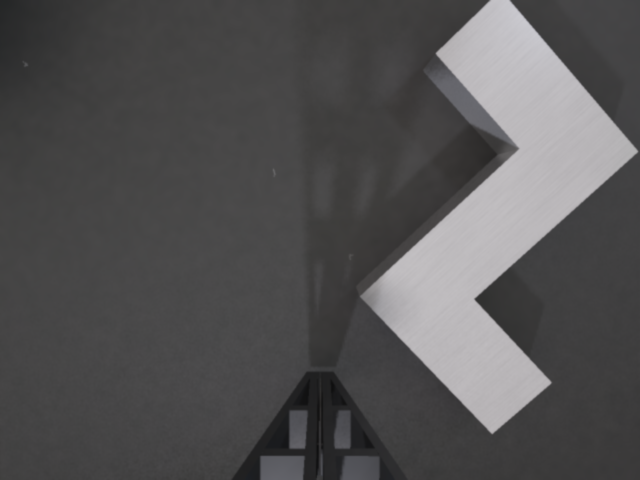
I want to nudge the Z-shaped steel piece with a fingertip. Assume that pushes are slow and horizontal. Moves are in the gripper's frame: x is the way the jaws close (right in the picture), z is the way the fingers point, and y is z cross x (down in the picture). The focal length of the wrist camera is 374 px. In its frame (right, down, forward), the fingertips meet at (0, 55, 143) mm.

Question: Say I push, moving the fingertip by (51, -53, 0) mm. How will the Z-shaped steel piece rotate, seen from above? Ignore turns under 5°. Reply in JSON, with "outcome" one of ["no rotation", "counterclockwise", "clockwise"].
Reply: {"outcome": "no rotation"}
